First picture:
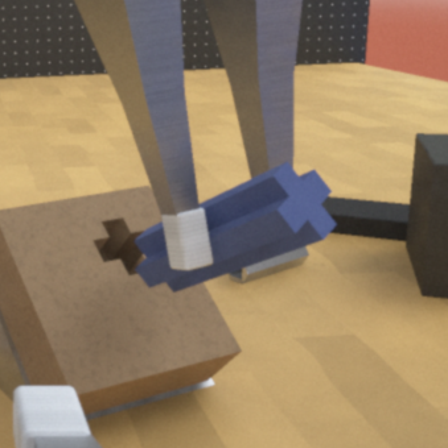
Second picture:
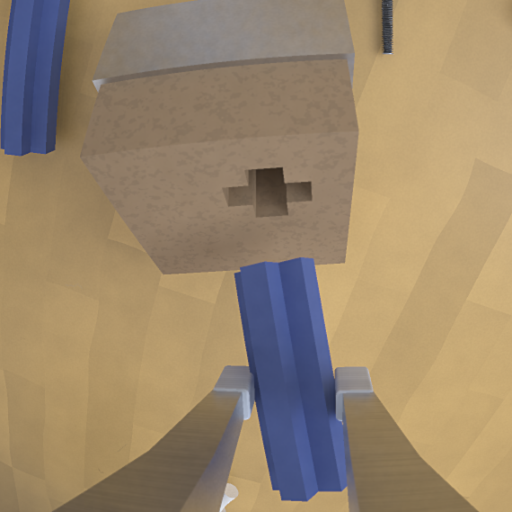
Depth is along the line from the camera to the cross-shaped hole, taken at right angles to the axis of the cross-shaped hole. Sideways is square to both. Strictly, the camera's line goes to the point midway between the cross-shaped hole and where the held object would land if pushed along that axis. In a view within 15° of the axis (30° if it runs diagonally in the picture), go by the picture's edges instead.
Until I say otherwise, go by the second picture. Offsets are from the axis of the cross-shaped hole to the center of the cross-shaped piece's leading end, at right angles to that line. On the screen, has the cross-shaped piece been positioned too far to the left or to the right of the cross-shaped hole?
It has been positioned too far to the right.
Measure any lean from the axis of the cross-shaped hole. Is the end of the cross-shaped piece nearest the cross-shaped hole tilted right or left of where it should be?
left
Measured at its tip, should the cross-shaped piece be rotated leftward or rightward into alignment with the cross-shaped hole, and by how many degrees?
Rightward, 7°
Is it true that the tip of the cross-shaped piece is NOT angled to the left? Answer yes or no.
no
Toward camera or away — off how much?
13 mm away from the camera.
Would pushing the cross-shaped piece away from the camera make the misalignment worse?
Yes
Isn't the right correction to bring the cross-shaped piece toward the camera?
Yes
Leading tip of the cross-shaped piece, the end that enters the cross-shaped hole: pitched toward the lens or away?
Toward the lens
